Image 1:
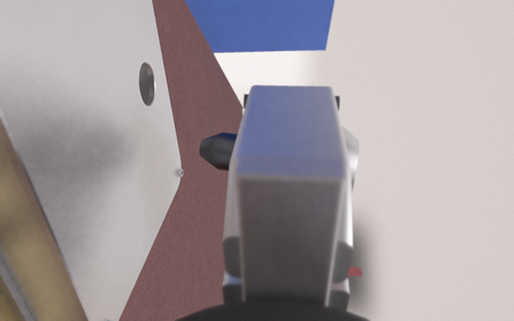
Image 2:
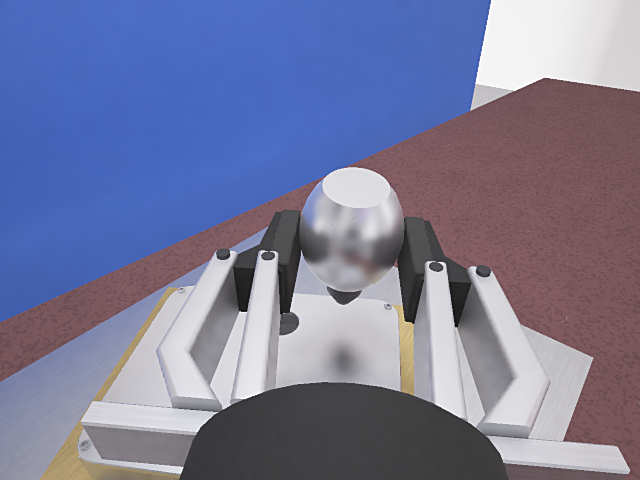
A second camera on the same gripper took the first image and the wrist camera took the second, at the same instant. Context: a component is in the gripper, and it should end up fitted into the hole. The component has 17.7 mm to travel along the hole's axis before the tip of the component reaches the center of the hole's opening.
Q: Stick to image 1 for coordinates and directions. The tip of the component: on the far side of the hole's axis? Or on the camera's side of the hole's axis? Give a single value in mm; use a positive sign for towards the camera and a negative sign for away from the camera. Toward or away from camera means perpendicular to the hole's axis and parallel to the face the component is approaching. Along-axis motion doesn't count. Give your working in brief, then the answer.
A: Image 1: leading end at [202, 148], hole at [147, 84]
Image 2: leading end at [342, 298], hole at [282, 322]
Let g be the gap along the axis, d the offset away from image 1's camera, and s the offset downward in image 1
s ≈ 26.4 mm
In image 1 it looks 21.0 mm out along the axis: 0.93 g + 0.36 d - 0.03 s = 21.0
In image 2 it looks 29.5 mm across the axis (right is positive): 0.66 d + 0.75 s = 29.5
Solving: g = 17.7 mm, d = 14.7 mm
Answer: -14.7
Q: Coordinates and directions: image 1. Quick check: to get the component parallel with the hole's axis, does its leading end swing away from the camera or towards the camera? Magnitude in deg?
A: Towards, 6°
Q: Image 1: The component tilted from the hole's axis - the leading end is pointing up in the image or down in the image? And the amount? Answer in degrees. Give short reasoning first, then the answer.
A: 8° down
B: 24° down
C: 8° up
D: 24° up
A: Leading end at [202, 148]
50 mm back along its center line: [317, 164]
If it were straight, that would be at [318, 147]
The difference has a component of 15.8 px down in the image
At about 2.39 px/mm, that's 15.8 / 2.39 = 6.6 mm
Its back end leans asin(6.6 / 50) = 8° that way, so its leading end points up in the image
Answer: C
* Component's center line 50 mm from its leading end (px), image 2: [352, 217]
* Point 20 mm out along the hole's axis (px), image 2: [279, 292]
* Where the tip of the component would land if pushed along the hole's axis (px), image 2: [342, 324]
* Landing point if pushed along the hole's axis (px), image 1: [162, 148]
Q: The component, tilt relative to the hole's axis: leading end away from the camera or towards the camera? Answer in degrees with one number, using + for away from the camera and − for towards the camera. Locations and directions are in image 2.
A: 9
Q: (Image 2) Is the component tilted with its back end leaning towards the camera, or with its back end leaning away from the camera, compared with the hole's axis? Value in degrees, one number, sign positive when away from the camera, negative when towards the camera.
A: -9
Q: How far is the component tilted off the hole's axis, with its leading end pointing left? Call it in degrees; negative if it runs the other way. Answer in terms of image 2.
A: 3
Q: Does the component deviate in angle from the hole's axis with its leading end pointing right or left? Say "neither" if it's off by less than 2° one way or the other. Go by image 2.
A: Left
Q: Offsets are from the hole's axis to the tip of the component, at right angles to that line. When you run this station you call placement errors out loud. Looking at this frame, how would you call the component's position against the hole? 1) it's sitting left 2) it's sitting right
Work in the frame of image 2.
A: 2
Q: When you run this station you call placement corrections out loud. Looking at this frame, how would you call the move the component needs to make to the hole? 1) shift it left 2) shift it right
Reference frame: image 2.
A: 1
